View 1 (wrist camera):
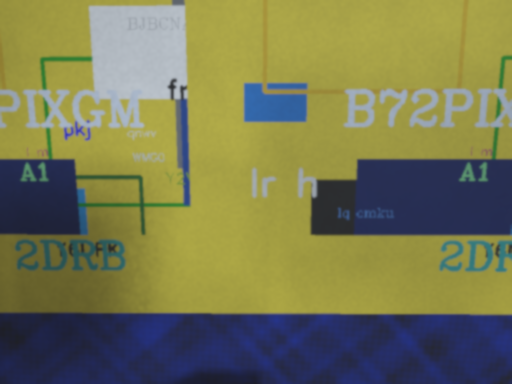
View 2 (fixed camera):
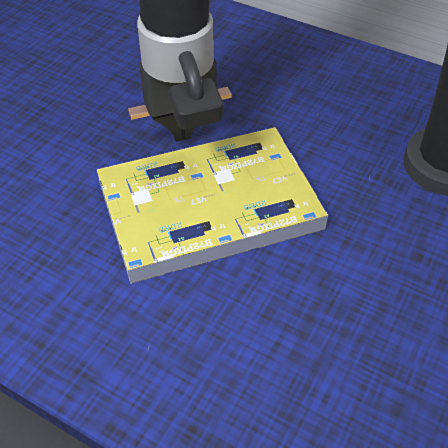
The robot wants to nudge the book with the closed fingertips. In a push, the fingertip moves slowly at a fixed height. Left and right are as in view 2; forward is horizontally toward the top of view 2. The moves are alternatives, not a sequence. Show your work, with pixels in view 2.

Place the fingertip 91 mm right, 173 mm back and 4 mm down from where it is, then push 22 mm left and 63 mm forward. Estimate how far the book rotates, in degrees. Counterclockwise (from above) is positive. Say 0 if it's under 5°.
Center of mass: (209, 198)
Path: (272, 268) to (247, 216)
Looking along the push, its line passes 29 mm right of the center of mass.
Pushing on the right turns it counterclockwise.
Answer: 7

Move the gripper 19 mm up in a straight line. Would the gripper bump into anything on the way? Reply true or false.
Path of the gripper's tip: (182, 138) to (181, 126)
Height above the table: 13 mm to 32 mm
Nothing is in the way.
Answer: false

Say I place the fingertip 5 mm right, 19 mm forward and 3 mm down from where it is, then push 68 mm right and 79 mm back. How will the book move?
Center of mass: (209, 198)
Path: (187, 129) to (250, 180)
Looking along the push, its line passes 49 mm left of the center of mass.
Pushing on the left turns it clockwise.
Answer: It slides, and turns clockwise by about 25° (seen from above).

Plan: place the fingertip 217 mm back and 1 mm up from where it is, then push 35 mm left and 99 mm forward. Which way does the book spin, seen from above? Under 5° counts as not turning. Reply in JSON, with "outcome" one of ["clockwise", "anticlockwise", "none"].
Center of mass: (209, 198)
Path: (171, 305) to (141, 219)
Looking along the push, its line passes 72 mm left of the center of mass.
Pushing on the left turns it clockwise.
Answer: {"outcome": "clockwise"}

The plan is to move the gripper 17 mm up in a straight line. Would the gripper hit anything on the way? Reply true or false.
Path of the gripper's tip: (182, 138) to (181, 127)
Height above the table: 13 mm to 31 mm
Nothing is in the way.
Answer: false
